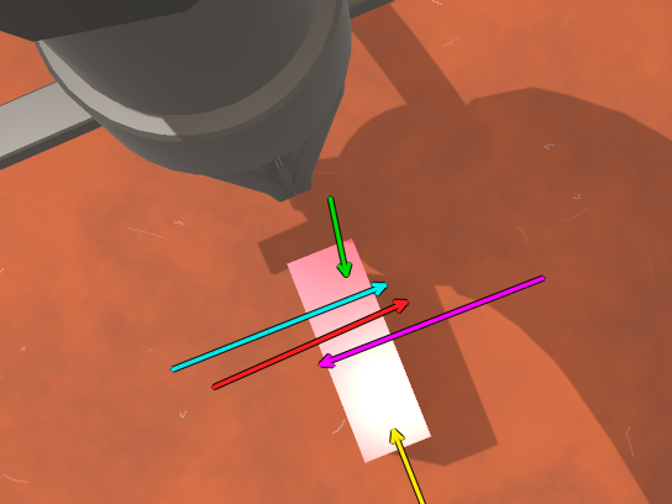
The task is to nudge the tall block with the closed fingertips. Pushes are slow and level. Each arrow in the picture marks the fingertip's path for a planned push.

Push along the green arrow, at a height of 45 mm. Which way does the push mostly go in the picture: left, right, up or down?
down

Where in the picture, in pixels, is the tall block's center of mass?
(364, 356)

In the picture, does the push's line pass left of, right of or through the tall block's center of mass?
Through it

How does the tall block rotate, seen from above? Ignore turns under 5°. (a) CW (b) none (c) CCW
b
